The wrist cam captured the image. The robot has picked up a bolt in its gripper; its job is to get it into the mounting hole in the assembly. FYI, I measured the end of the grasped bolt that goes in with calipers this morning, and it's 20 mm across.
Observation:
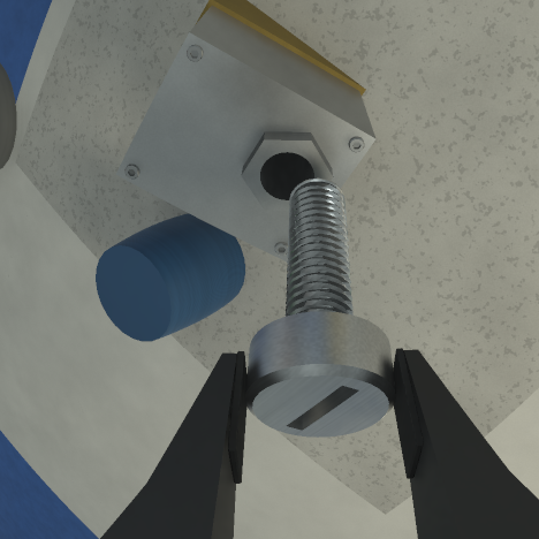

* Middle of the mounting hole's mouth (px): (287, 176)
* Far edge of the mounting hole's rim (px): (288, 200)
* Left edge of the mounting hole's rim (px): (260, 177)
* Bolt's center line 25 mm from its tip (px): (318, 247)
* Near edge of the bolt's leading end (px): (317, 178)
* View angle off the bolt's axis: 40 degrees
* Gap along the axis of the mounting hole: 11.6 mm
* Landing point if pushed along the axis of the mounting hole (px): (316, 183)
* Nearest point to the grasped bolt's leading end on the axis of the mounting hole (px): (286, 191)
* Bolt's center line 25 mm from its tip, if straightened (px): (320, 237)
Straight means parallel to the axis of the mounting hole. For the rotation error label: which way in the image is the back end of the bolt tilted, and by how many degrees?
Left, 2°
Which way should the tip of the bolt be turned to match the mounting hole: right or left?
Left
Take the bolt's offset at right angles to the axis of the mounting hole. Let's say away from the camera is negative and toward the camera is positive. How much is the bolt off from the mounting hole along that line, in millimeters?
-3.0 mm
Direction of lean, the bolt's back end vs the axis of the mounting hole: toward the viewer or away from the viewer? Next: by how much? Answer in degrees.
Away, 10 degrees
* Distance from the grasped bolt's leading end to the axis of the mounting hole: 11.2 mm
